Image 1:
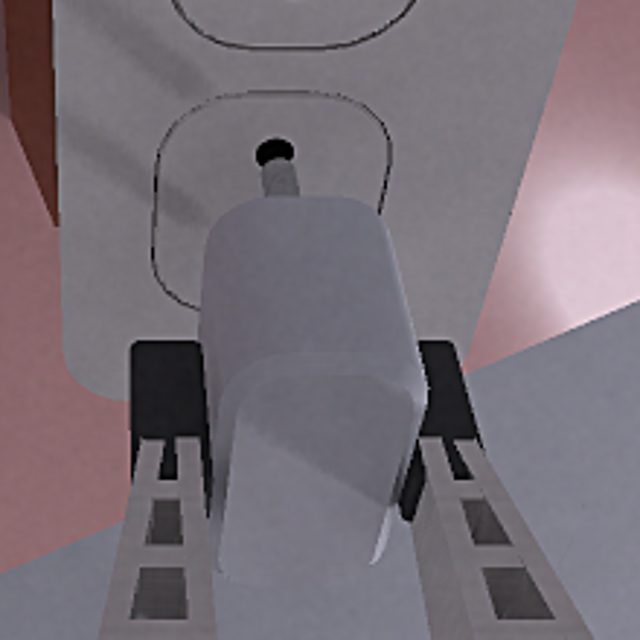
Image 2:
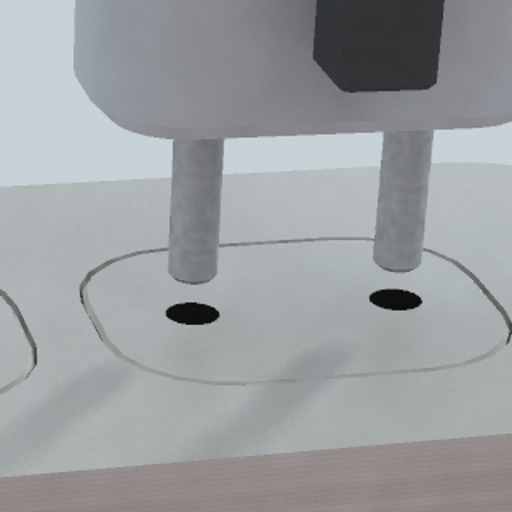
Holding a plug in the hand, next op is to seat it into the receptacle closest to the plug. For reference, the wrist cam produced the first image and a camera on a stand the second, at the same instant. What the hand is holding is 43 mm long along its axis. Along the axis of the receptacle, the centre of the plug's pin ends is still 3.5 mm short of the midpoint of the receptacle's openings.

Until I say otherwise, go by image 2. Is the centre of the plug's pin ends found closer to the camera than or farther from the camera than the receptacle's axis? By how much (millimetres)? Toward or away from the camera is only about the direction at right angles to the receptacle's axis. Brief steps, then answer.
Image 2: tip at (295, 271), receptacle at (295, 306)
Image 1: tip at (270, 228), receptacle at (267, 212)
Let g be the gap along the axis, d the offset away from image 2's camera, and s the offset to the right in image 2
s ≈ -0.1 mm
In image 2 it looks 3.1 mm out along the axis: 0.91 g + 0.4 d = 3.1
In image 1 it looks 0.0 mm across the axis (right is positive): 0.86 d - 0.5 s = 0.0
Solving: g = 3.4 mm, d = -0.1 mm
So: Closer, 0.1 mm
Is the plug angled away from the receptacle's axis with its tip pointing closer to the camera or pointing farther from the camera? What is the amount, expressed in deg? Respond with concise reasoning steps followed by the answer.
Tip at (295, 271)
20 mm back along its center line: (310, 54)
If it were straight, that would be at (308, 53)
The difference has a component of 0.1 px closer to the camera
At about 3.79 px/mm, that's 0.1 / 3.79 = 0.0 mm
Its back end leans asin(0.0 / 20) = 0° that way
So: 0°
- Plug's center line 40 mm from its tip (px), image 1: (306, 473)
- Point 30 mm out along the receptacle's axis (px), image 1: (293, 379)
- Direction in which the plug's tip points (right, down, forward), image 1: [0.00, -0.72, 0.69]
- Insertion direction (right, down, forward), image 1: [0.00, -0.71, 0.70]
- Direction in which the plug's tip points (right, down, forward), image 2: [-0.07, 0.87, 0.50]
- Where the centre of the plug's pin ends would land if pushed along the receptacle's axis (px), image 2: (293, 306)
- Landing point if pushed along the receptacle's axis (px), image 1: (267, 212)
